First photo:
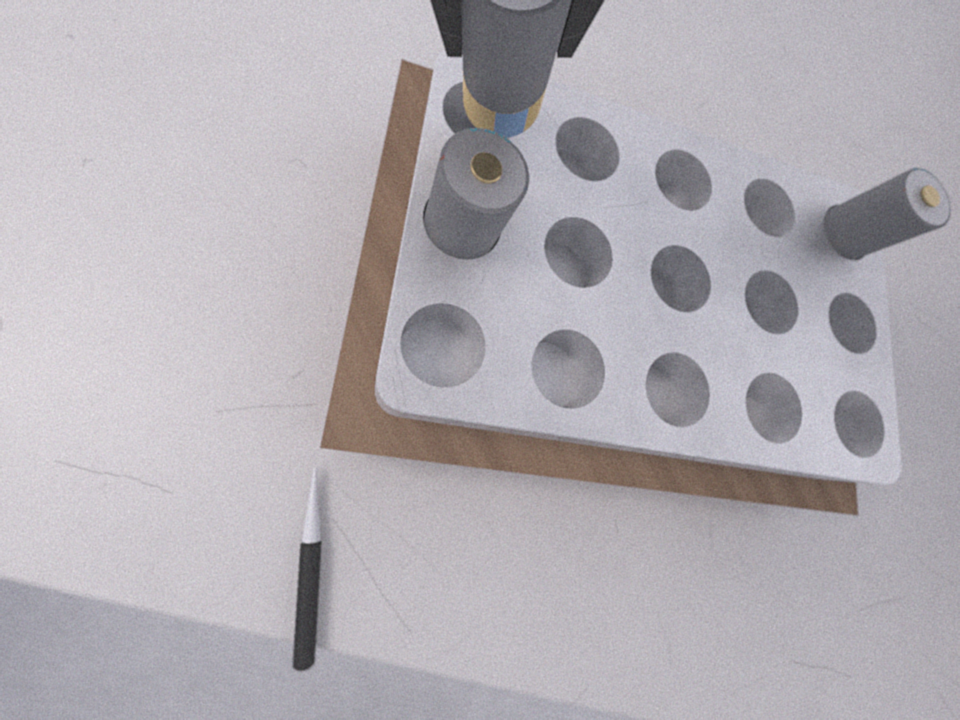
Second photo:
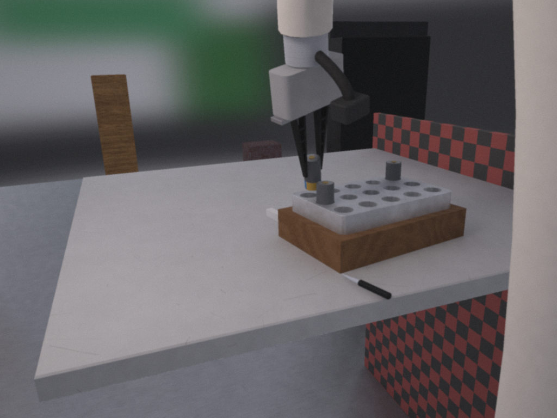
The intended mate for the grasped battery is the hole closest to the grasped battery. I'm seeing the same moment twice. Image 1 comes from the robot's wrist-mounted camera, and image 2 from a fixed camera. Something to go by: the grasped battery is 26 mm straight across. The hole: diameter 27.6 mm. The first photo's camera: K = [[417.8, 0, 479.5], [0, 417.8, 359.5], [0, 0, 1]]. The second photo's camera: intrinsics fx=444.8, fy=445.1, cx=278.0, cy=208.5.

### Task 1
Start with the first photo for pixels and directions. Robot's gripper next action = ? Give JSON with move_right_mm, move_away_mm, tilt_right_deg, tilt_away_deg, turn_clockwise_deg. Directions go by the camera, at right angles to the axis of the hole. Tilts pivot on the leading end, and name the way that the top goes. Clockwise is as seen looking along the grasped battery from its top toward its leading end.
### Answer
{"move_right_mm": -5.6, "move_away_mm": 4.3, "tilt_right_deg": 9, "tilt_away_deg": 15, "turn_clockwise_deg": 0}
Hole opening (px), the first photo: (479, 113)
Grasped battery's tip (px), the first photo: (502, 99)
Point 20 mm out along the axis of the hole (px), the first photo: (495, 67)
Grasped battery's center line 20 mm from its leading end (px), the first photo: (508, 56)
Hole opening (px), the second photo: (308, 195)
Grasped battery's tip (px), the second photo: (313, 186)
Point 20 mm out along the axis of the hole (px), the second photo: (308, 182)
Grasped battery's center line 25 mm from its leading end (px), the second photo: (312, 172)
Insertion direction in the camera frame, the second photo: [0.03, 0.95, 0.31]
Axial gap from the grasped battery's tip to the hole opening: 14.5 mm
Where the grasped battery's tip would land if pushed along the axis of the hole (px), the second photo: (313, 195)
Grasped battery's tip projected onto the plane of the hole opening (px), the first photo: (490, 129)
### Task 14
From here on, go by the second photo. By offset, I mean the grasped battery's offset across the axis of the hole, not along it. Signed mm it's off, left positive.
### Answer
-6.9 mm
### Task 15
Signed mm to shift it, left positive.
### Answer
6.9 mm
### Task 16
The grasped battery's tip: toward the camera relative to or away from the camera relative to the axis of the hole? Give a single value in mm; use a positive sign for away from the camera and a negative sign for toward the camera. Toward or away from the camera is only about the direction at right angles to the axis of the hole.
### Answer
-1.6
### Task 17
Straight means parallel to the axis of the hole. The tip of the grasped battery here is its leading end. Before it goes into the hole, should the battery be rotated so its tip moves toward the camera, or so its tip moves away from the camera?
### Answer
It should be rotated so its tip moves toward the camera.
